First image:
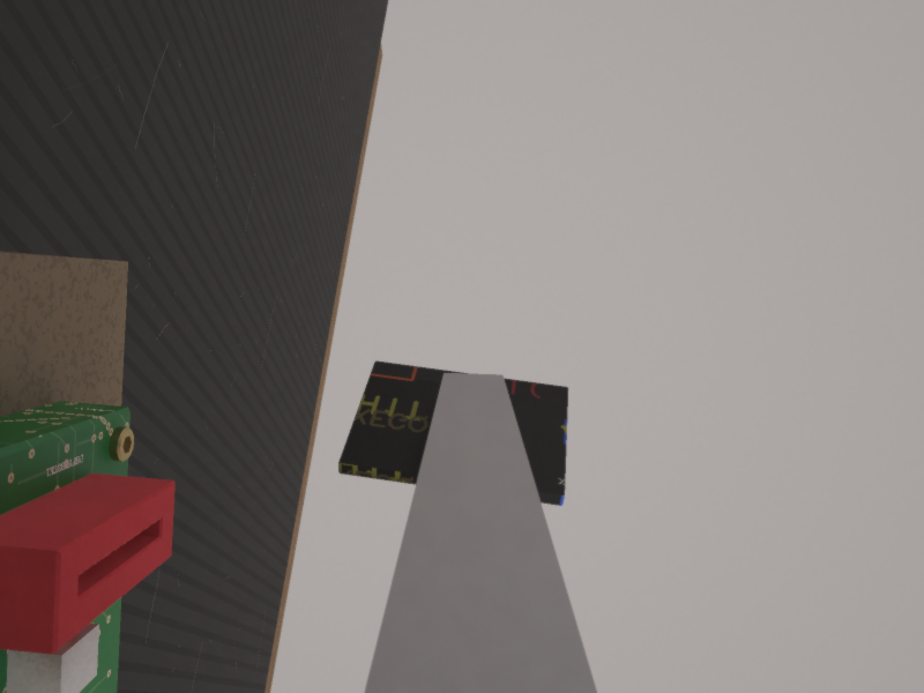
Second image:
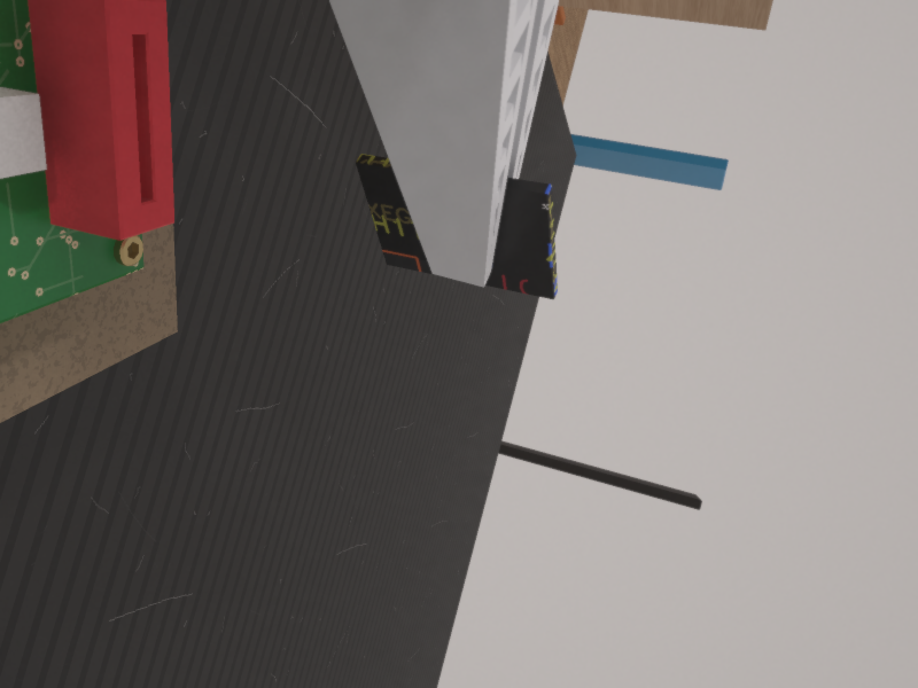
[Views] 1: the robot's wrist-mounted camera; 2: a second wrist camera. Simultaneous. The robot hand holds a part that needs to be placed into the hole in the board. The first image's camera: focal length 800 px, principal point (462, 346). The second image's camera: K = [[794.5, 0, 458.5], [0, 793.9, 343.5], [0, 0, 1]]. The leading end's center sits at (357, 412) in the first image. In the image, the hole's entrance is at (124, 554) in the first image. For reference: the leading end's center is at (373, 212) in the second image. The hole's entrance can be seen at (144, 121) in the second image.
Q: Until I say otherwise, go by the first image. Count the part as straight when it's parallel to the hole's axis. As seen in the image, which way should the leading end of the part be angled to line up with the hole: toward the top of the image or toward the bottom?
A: bottom

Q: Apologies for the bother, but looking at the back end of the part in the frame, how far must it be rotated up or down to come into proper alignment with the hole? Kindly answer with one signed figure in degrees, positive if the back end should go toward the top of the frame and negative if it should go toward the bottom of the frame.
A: +3°

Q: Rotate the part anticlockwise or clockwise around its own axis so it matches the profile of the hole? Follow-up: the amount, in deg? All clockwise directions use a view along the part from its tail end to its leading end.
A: Clockwise, 32°

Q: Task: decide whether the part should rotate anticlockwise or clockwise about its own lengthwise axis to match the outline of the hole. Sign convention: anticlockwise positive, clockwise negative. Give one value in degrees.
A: -32

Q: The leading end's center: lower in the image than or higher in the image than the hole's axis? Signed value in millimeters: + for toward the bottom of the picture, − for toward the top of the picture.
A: -23.4

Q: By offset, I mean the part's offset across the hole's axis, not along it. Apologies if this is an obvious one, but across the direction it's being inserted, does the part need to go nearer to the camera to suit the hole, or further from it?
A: nearer
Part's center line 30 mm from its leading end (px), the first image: (552, 440)
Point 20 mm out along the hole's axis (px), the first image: (265, 567)
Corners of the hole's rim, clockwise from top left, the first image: (79, 576), (161, 519), (161, 537), (78, 598)
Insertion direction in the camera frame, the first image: [-1.00, -0.08, 0.04]
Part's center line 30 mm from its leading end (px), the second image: (541, 244)
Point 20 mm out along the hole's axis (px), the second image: (259, 142)
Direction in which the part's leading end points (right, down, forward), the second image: [-0.92, -0.22, 0.32]
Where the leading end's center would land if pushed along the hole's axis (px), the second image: (226, 182)
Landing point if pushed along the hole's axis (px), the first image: (169, 396)
